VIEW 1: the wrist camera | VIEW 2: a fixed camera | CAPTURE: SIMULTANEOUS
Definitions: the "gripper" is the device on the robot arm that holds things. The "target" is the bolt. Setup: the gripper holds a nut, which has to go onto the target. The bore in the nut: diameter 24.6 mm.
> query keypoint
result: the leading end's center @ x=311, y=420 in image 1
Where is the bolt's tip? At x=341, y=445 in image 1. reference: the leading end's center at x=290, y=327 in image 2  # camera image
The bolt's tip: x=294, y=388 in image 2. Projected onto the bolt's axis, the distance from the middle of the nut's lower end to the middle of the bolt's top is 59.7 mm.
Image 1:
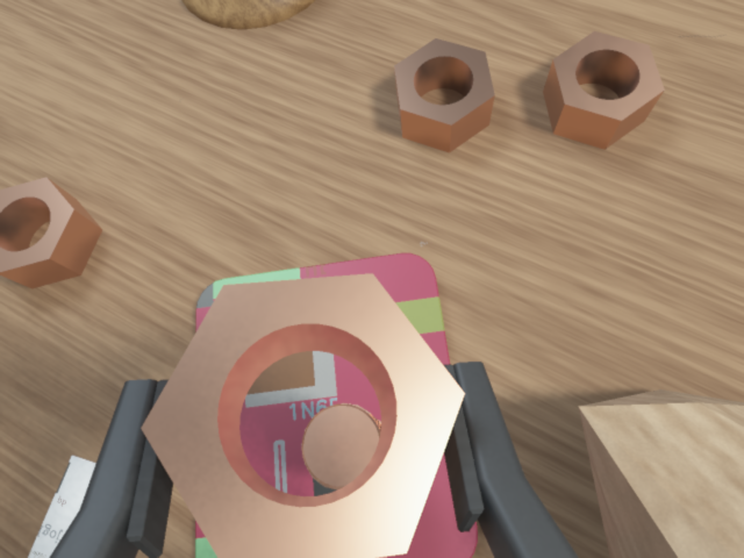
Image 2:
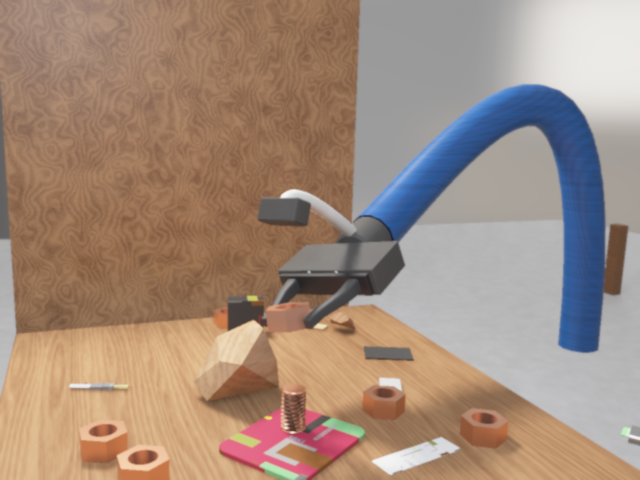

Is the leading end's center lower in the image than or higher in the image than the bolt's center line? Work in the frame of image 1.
Higher
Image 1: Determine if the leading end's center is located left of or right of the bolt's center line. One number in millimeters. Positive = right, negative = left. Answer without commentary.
4.1
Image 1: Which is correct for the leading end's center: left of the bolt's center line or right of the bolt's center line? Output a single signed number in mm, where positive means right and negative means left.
4.1
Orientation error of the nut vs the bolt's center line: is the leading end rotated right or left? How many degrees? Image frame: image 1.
Left, 11°
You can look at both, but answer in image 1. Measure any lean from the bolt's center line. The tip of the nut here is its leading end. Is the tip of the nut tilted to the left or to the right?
The tip is tilted to the left.
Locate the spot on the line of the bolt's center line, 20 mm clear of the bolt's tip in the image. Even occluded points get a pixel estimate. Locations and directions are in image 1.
x=328, y=443
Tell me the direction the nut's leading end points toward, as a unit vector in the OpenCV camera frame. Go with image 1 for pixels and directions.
[-0.09, 0.33, 0.94]
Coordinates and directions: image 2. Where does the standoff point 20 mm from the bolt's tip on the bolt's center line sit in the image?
x=294, y=368
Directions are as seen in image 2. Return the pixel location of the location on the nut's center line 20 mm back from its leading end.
x=287, y=306
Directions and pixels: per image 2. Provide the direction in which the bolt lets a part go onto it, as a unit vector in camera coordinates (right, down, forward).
[-0.03, 0.98, 0.18]
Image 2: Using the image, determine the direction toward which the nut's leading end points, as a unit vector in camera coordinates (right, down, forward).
[0.12, 0.99, 0.06]
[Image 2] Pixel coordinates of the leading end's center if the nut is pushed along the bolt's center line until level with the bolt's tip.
x=289, y=387
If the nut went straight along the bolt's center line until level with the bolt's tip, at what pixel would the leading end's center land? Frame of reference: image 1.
x=355, y=435
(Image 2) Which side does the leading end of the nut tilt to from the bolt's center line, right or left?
Right
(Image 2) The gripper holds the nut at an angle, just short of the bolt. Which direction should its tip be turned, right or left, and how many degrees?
Left, 8 degrees
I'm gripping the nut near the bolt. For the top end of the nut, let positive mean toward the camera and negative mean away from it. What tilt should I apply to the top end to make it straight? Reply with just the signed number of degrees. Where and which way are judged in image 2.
7
